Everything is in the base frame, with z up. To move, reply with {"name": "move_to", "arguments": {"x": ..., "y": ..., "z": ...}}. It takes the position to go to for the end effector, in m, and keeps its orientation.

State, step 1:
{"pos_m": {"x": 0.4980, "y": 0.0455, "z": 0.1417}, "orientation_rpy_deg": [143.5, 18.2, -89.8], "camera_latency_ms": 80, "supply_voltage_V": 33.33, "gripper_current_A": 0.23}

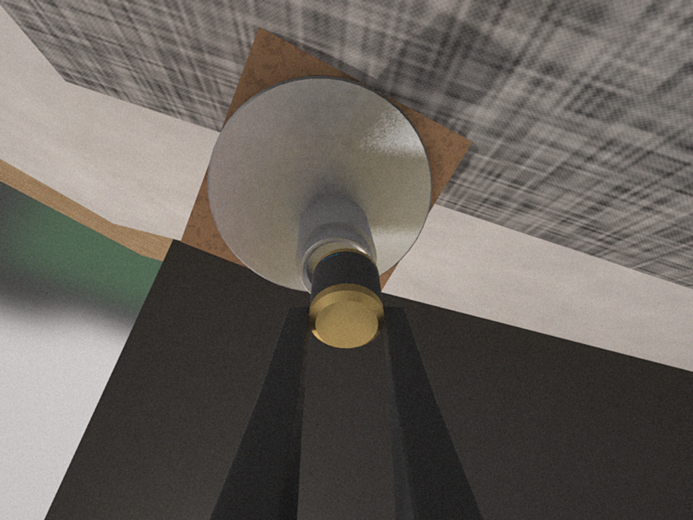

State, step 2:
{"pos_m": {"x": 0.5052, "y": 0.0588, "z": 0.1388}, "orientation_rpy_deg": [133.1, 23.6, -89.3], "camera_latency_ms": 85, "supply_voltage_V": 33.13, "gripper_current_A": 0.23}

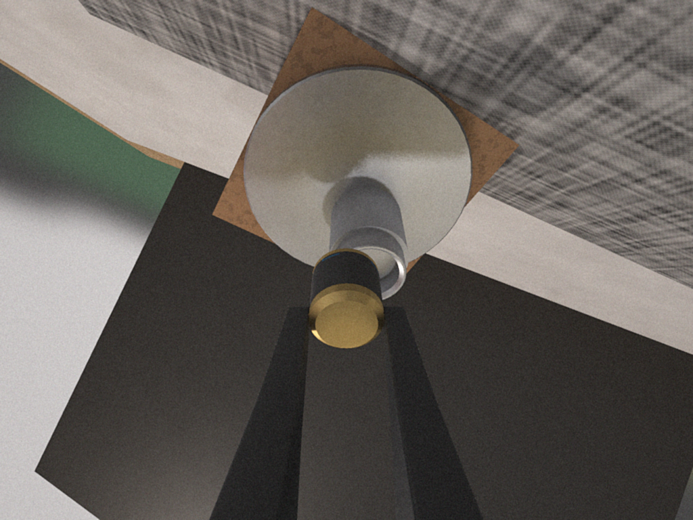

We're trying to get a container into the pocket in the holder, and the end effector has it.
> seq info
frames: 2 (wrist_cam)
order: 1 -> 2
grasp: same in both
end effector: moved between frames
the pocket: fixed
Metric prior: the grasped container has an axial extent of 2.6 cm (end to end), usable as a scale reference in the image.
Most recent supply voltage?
33.13 V
